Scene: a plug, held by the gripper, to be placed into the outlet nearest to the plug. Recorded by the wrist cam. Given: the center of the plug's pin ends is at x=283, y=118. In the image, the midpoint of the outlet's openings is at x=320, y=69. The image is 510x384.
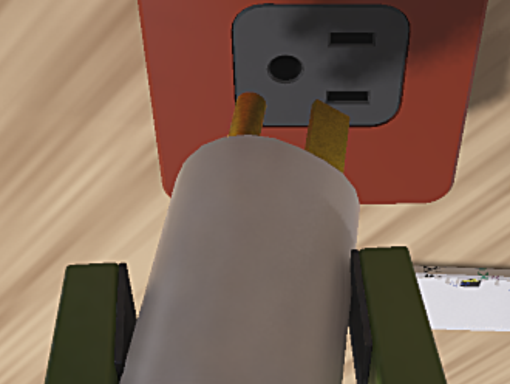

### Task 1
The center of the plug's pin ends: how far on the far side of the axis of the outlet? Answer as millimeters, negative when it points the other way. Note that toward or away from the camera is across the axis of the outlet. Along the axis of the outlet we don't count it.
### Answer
-1
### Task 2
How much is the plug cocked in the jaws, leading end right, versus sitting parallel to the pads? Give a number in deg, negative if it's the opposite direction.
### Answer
11
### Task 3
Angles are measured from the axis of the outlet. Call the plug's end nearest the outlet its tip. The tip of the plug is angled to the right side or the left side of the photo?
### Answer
It is angled to the right side.
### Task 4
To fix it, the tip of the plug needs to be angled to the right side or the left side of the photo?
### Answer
It needs to be angled to the left side.
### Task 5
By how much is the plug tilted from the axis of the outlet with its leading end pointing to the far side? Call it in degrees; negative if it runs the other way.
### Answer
0
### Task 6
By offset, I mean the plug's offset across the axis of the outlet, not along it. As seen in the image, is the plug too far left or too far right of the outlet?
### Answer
Too far left
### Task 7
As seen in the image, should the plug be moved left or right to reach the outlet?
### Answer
Right
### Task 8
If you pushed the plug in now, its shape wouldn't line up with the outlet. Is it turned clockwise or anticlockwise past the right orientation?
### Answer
It's turned clockwise past it.
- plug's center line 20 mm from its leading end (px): x=266, y=209
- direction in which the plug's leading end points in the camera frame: [0.08, -0.74, 0.66]
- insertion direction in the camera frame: [-0.06, -0.75, 0.66]
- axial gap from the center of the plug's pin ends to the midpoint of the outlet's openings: 13 mm
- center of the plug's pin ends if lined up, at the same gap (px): x=323, y=119
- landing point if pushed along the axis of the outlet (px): x=282, y=67
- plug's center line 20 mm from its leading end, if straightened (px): x=285, y=210
